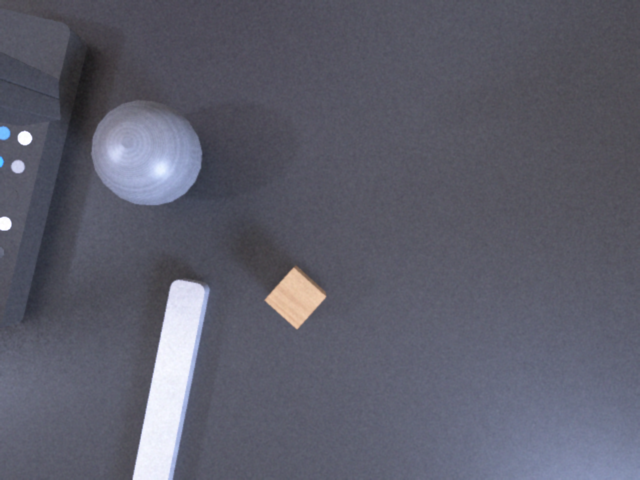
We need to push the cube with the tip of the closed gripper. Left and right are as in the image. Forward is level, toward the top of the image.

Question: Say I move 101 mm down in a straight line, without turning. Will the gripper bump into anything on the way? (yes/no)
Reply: yes
